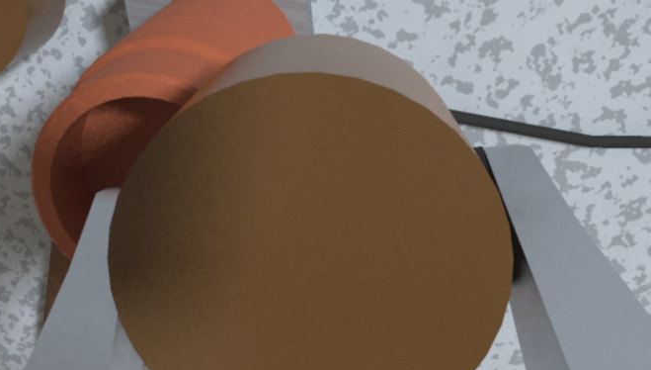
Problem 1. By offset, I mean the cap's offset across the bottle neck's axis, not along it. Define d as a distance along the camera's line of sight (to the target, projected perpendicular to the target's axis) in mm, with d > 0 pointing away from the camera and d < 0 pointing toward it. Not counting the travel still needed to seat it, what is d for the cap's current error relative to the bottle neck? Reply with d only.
-11.0
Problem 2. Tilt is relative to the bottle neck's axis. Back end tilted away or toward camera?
toward
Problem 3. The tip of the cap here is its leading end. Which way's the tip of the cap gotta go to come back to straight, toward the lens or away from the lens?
Toward
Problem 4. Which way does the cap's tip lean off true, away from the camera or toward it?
Away
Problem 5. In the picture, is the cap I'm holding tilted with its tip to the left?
No
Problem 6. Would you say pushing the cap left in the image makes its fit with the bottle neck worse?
No
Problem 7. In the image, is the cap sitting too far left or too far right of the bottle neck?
Right
